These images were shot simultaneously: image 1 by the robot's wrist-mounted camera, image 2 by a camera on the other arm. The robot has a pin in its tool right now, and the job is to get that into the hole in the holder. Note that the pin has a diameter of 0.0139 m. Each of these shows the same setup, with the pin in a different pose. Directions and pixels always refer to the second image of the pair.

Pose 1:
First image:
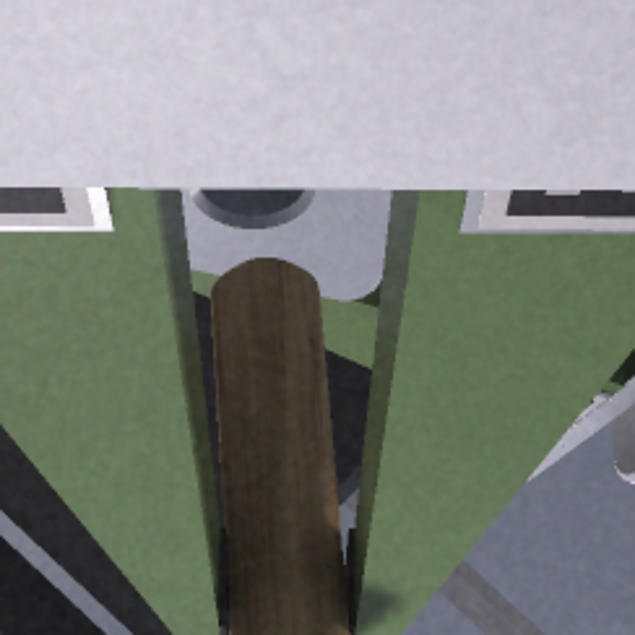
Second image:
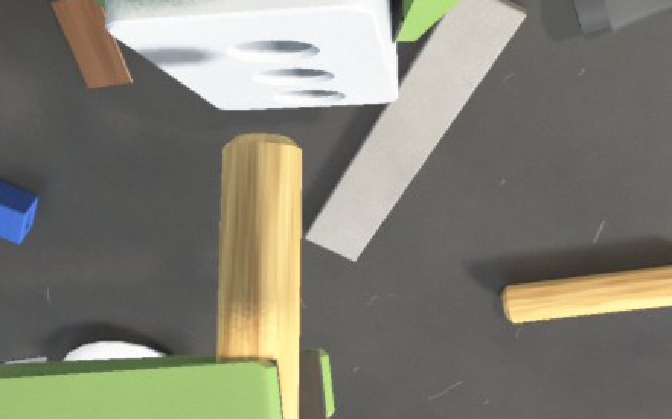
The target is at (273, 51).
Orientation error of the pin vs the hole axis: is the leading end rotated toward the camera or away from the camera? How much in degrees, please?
3° away
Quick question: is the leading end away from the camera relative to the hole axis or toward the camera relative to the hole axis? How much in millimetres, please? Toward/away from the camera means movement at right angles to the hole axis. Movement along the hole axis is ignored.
1 mm toward
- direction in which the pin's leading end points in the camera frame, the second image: [0.02, -0.98, 0.18]

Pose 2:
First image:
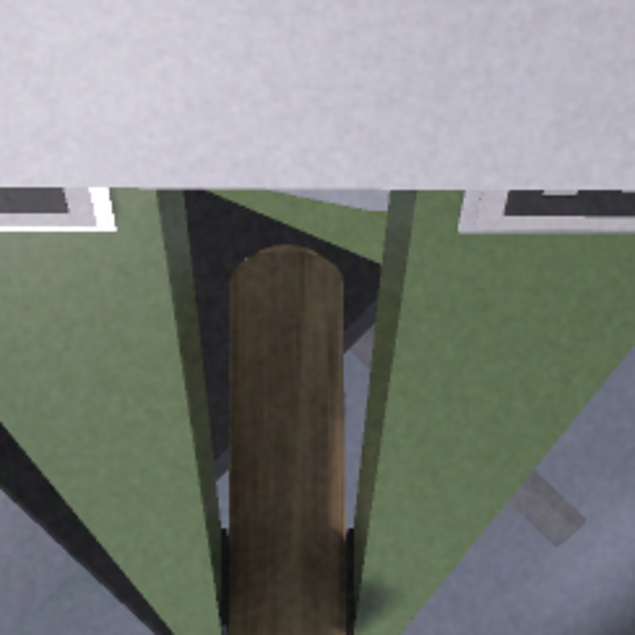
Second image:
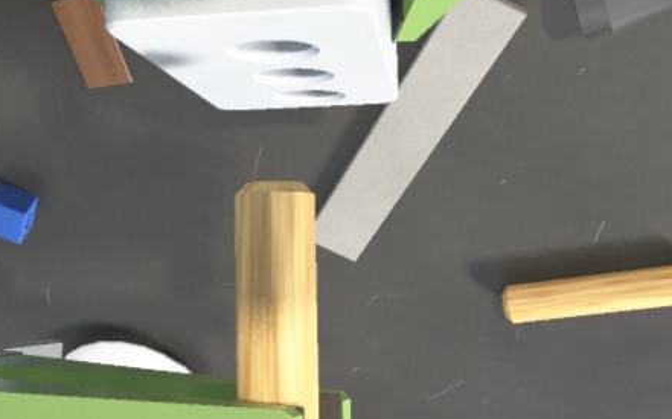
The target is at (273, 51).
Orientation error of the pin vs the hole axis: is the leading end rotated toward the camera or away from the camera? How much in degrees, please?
0°
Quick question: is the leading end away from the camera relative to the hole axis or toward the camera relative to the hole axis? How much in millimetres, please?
0 mm
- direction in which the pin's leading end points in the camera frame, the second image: [-0.01, -0.99, 0.13]

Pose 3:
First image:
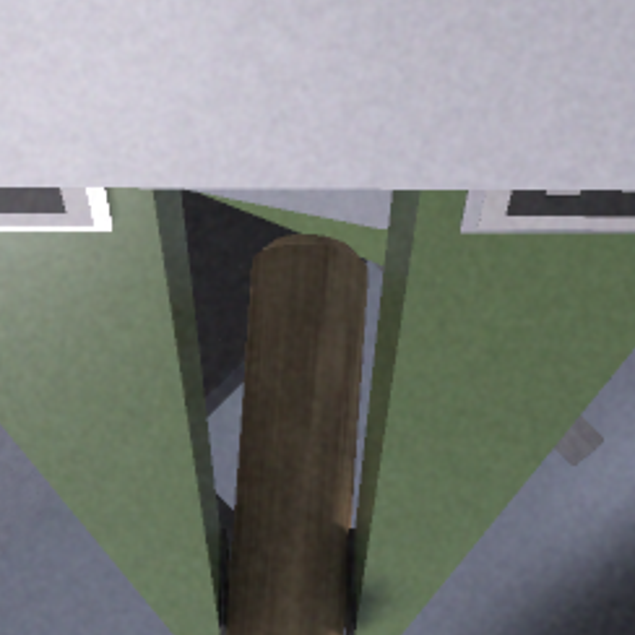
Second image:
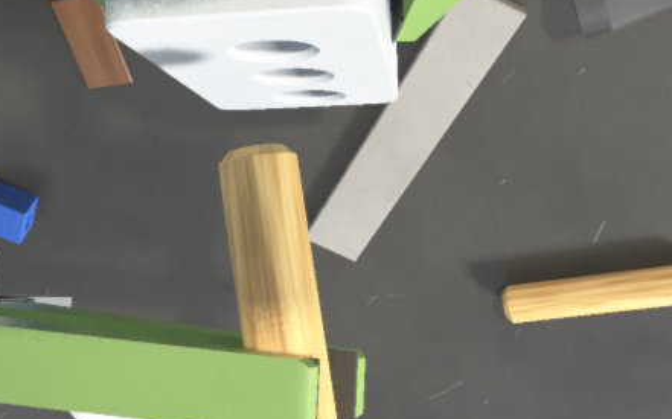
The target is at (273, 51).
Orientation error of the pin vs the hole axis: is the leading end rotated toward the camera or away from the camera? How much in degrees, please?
1° away
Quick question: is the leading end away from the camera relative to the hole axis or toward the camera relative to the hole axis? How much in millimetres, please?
1 mm toward
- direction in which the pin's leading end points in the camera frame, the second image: [-0.14, -0.98, 0.14]

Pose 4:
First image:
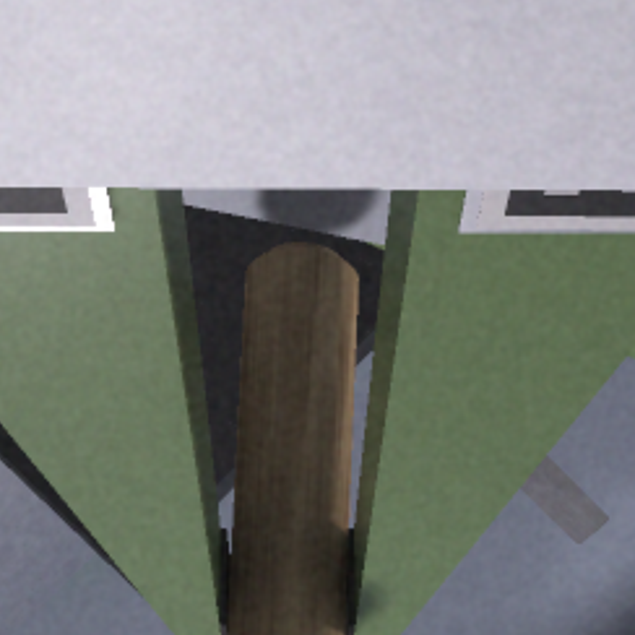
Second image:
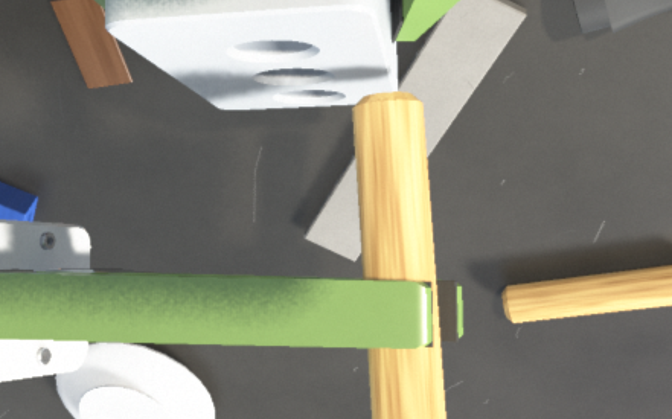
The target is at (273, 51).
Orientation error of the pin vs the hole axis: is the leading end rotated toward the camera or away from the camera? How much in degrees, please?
1° toward
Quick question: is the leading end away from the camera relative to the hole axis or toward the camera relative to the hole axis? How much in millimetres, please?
19 mm away
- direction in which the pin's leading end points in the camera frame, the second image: [-0.05, -0.99, 0.11]

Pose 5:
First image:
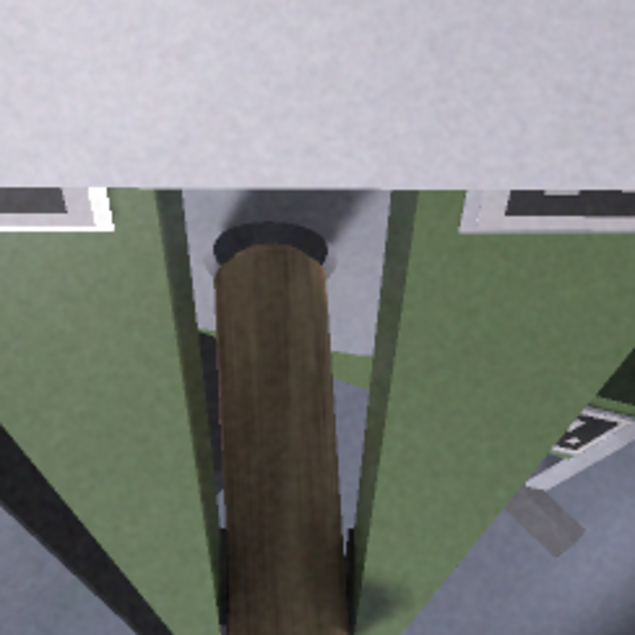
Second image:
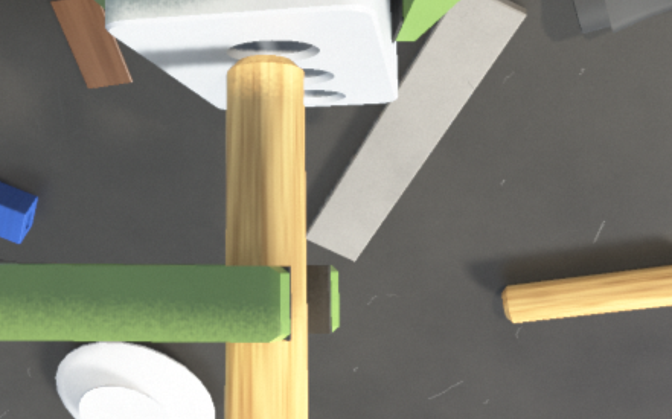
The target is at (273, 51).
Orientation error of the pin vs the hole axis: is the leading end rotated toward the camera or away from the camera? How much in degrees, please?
3° away
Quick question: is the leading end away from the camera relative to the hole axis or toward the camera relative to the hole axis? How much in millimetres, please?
1 mm away
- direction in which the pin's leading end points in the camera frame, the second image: [0.00, -0.98, 0.18]
